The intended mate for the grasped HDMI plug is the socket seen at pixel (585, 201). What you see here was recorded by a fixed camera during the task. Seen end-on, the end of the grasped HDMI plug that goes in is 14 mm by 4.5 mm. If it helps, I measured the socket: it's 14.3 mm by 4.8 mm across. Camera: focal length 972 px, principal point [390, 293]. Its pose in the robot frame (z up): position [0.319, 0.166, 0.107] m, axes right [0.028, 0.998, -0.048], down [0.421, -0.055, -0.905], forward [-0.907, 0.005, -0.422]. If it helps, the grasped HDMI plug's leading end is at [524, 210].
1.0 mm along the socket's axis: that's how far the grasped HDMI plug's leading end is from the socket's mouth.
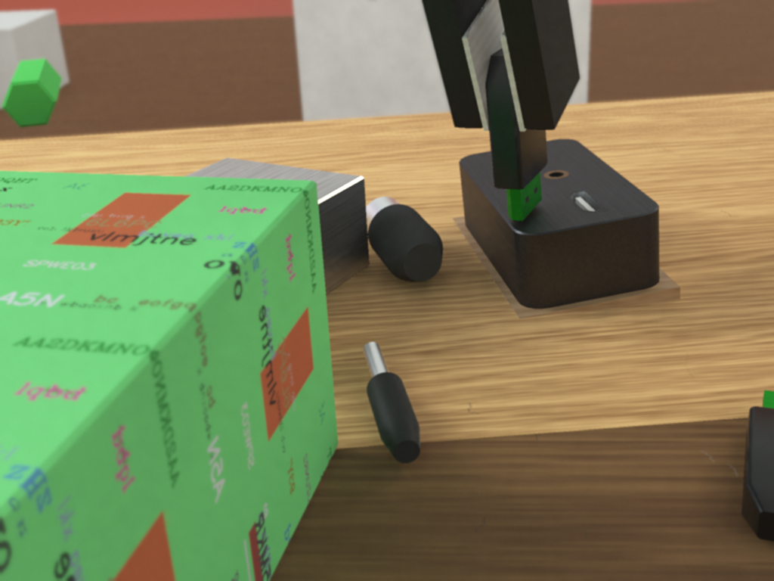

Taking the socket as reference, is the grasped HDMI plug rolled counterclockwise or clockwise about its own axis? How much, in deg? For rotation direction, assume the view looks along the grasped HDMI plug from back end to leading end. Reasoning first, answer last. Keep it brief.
Across its leading end, its midline runs from [515, 209] to [532, 210]
Matched to the socket, that would run from [515, 212] to [532, 208]
So it's rolled about 37° clockwise
=> 37° clockwise

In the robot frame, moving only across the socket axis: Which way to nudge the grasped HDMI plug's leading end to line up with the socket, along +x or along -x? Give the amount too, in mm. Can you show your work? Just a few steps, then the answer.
Move right ≈ 15.3 mm, along [0.16, 0.98, 0.08]
Move to the far side ≈ 5.6 mm, along [-0.99, 0.16, 0.02]
x: 15.3 × 0.16 + 5.6 × -0.99 = -3.1 mm
=> 3.1 mm -x

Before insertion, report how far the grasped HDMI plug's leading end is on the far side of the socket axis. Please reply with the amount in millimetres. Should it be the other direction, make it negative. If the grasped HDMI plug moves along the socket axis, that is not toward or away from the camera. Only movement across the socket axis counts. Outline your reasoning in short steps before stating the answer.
Leading end at [524, 210], socket at [585, 201]
Gap along the axis ≈ 1.0 mm
Pushed straight in, it lands at [524, 214]
Its miss has a component of 8.3 px to the near side
Scale that way ≈ 1.47 px/mm
Offset = 8.3 / 1.47 = 5.6 mm
=> -5.6

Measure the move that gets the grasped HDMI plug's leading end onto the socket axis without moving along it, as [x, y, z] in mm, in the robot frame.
[-3.1, 15.9, 1.3]

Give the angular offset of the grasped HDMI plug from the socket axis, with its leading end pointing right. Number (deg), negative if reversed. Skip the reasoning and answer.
0

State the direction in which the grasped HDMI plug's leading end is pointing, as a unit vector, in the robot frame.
[-0.01, 0.08, -1.00]

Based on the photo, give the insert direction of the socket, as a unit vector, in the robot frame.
[-0.01, 0.08, -1.00]
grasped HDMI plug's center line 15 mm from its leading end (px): [519, 152]
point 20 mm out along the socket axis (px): [582, 124]
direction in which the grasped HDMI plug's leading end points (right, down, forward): [0.13, 0.89, 0.43]
